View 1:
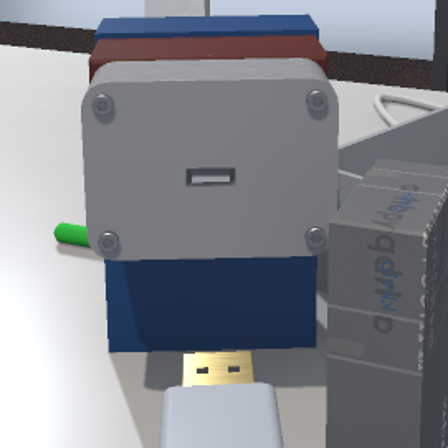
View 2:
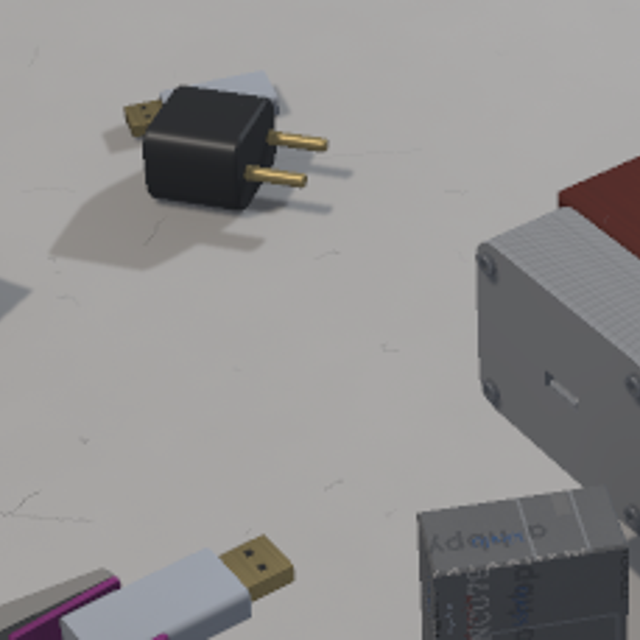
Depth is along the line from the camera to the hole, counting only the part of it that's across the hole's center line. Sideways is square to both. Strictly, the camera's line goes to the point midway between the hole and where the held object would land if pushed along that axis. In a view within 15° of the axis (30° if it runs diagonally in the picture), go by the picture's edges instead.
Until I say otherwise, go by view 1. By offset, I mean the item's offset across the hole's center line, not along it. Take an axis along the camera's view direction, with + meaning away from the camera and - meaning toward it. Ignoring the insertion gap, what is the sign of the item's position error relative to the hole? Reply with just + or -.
+
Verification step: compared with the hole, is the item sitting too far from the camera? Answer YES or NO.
YES
